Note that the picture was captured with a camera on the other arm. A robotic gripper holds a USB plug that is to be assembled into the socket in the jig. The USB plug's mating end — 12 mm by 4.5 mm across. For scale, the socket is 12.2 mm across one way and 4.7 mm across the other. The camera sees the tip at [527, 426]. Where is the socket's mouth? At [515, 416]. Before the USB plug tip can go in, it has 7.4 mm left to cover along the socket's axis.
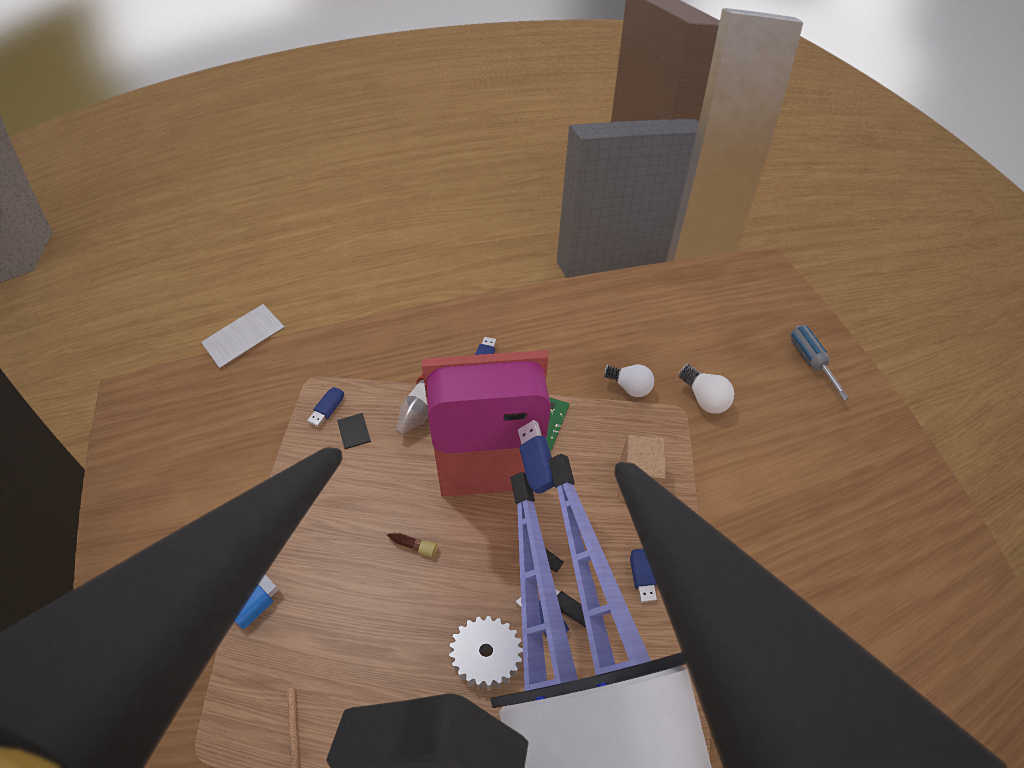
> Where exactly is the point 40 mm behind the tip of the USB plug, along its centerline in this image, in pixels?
[544, 484]

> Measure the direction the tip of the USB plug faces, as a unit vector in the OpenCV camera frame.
[-0.21, -0.76, 0.61]

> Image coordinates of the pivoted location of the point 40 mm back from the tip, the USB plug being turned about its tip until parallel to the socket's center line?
[537, 485]

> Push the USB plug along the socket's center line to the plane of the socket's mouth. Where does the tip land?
[526, 415]

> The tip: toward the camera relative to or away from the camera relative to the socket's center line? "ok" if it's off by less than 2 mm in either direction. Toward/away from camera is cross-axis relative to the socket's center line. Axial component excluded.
ok

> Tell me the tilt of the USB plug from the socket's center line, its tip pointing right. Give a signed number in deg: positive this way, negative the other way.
-5

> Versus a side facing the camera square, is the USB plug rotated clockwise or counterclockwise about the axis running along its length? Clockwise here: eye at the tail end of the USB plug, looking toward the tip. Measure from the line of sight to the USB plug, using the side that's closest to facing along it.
Counterclockwise

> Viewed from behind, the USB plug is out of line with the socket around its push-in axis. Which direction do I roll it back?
Clockwise
